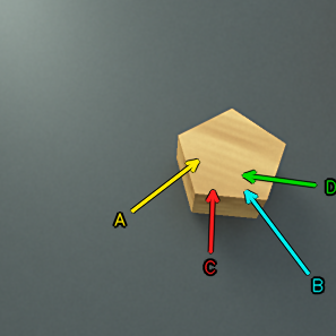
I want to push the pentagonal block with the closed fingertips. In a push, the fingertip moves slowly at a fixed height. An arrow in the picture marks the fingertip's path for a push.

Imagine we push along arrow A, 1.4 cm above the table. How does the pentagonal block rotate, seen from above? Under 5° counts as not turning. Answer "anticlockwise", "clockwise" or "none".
clockwise
